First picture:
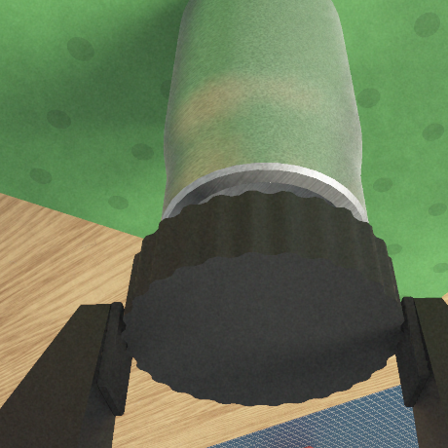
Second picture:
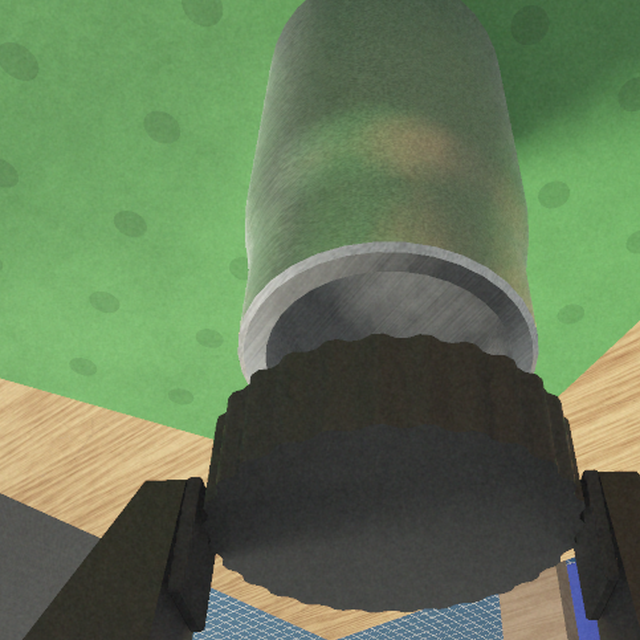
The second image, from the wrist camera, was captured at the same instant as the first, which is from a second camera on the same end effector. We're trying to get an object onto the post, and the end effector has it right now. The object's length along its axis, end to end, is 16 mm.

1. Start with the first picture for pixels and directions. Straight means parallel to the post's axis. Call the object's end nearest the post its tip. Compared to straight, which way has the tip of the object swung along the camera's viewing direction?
Away from the camera
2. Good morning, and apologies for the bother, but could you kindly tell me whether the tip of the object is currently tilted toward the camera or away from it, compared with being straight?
Away
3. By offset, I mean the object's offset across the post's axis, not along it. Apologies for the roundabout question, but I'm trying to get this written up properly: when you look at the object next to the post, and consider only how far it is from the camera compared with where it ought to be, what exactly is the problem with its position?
It's too close to the camera
